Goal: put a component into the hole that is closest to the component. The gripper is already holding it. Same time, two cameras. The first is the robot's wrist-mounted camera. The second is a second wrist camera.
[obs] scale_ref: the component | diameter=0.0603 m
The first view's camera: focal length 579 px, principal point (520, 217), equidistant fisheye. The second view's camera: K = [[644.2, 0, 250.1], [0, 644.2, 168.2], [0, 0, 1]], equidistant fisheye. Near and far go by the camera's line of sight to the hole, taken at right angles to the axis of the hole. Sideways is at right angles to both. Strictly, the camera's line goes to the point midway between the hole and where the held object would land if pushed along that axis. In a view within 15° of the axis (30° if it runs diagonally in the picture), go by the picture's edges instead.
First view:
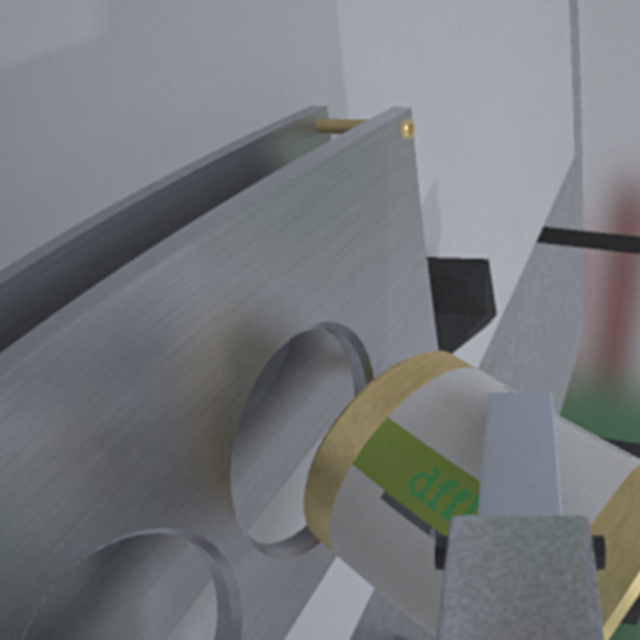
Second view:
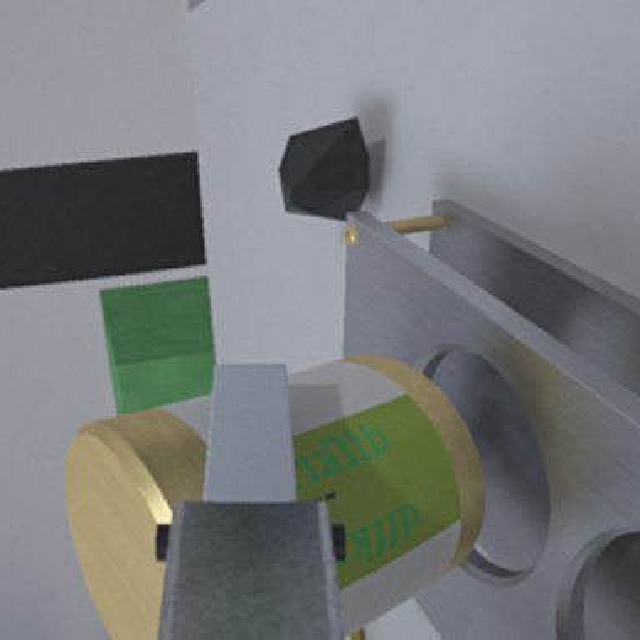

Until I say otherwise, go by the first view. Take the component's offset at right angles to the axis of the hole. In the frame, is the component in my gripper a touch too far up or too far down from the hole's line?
up

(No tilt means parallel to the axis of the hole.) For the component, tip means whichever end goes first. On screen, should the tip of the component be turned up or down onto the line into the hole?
down

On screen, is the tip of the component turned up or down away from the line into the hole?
up

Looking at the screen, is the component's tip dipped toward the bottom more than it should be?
No

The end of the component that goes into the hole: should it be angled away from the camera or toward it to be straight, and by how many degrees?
Toward the camera, 4°

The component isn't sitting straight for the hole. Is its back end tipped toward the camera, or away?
Toward

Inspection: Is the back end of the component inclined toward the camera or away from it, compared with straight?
The back end is inclined 4° toward the camera.

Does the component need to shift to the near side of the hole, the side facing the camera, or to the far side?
near
